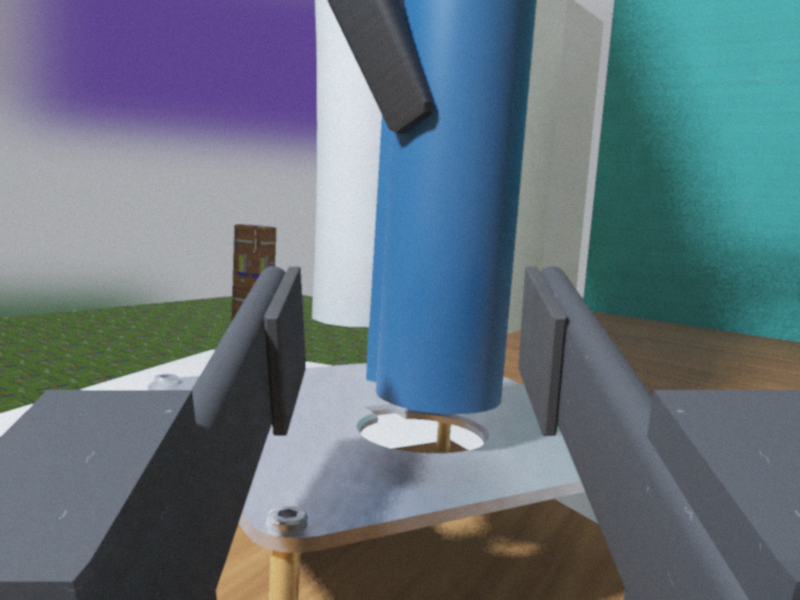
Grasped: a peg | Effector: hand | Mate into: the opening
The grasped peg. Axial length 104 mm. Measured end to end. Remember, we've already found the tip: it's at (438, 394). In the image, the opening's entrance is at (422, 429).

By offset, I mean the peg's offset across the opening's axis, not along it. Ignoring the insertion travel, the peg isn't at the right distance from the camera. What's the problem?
It's too close to the camera.
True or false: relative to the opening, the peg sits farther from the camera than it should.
False
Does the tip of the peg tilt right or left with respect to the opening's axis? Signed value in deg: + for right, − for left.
0
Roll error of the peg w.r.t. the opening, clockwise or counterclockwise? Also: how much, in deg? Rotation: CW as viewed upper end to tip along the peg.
counterclockwise, 20°
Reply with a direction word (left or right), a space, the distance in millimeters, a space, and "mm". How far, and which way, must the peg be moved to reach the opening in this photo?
left 3.1 mm
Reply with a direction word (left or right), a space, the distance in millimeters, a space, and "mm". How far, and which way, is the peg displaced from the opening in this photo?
right 3.1 mm
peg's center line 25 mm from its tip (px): (446, 290)
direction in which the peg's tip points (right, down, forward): [-0.06, 0.99, 0.14]
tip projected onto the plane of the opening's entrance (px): (435, 436)
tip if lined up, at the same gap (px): (425, 388)
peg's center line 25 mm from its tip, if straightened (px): (446, 290)
